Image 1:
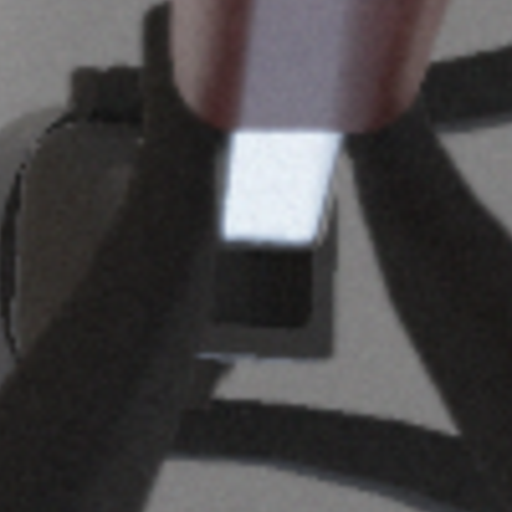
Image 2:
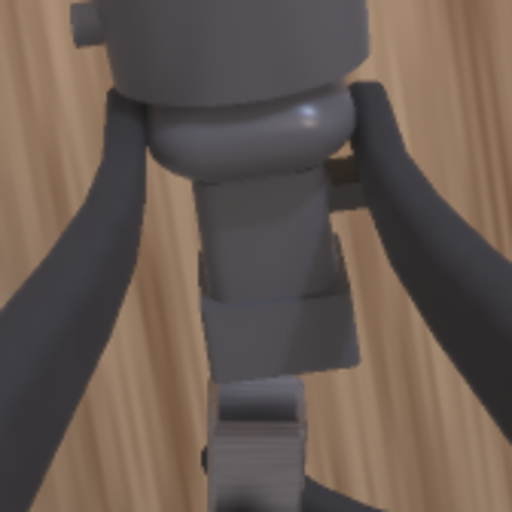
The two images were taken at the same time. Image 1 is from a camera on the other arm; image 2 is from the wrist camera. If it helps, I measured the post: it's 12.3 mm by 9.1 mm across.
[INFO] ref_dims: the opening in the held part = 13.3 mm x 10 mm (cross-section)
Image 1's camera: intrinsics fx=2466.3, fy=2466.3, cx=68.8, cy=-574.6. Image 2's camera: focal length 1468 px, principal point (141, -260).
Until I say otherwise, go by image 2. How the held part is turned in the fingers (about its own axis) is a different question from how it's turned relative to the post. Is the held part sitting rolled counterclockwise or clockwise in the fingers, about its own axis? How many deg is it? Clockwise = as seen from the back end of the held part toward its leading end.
Clockwise, 1°

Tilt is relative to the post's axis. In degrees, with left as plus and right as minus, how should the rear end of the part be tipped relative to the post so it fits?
-10°

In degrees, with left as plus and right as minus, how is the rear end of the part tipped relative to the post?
+10°

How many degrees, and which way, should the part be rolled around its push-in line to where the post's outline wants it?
2° clockwise.

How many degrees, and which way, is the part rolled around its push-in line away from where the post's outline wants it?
2° counterclockwise.

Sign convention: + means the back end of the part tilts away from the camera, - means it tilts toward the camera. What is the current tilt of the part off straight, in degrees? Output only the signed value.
+19

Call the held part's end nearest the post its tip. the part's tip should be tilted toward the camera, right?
no
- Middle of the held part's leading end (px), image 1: (256, 240)
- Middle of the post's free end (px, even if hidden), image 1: (261, 173)
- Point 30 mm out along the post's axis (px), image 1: (248, 256)
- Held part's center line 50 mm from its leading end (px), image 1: (65, 272)
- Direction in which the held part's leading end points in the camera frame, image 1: [0.31, -0.35, -0.88]
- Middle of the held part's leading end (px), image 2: (282, 342)
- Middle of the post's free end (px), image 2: (257, 398)
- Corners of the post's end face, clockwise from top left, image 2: (217, 375), (294, 376), (298, 422), (218, 421)
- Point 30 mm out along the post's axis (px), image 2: (262, 231)
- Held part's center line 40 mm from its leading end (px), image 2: (236, 33)
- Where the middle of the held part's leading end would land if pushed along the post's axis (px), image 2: (279, 398)
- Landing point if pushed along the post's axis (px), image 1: (261, 210)
